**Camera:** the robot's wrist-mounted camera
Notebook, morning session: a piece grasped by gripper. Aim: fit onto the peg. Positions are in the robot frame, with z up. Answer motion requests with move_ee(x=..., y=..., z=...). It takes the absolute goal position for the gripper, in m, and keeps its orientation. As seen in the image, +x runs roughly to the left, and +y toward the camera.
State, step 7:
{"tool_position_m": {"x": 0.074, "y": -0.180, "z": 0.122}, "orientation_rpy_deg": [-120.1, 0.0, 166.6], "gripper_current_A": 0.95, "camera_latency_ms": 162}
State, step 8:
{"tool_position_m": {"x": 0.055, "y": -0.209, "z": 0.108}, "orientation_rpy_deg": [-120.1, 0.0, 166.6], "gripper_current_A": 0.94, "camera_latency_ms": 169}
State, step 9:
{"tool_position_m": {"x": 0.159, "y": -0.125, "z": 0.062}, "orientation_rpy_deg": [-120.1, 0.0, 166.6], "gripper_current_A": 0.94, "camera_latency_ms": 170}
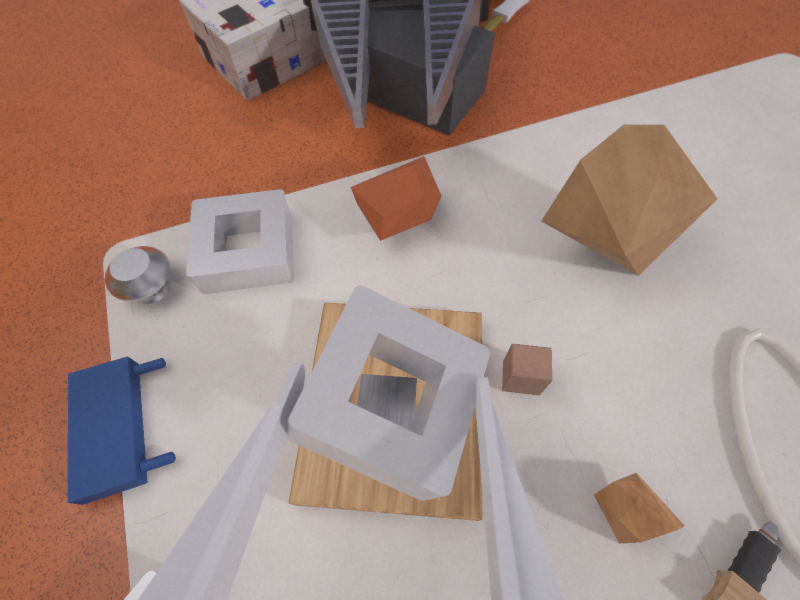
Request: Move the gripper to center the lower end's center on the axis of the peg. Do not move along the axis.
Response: move_ee(x=0.158, y=-0.128, z=0.062)

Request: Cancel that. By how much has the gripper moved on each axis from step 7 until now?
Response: {"x": 0.085, "y": 0.055, "z": -0.060}

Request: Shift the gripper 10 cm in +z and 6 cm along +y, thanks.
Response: move_ee(x=0.159, y=-0.065, z=0.162)
